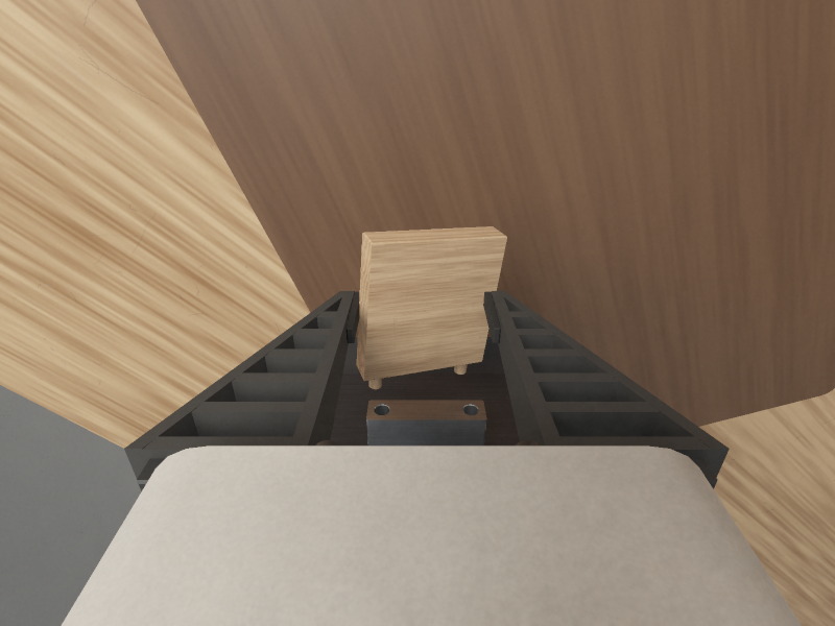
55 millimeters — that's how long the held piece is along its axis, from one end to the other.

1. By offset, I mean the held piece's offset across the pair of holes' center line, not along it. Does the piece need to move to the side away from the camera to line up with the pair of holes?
No
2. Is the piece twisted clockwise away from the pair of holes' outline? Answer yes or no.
No
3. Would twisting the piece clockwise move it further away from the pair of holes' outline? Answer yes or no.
No
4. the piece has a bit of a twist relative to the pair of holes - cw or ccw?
ccw
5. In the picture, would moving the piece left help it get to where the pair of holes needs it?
No
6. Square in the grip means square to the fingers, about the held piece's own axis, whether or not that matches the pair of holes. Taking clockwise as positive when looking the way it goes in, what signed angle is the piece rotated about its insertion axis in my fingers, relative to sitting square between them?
-22°
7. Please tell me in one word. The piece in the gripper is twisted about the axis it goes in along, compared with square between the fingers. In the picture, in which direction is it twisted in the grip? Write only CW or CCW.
CCW
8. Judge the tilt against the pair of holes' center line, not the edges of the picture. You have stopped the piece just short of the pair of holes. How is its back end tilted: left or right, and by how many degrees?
Right, 6°
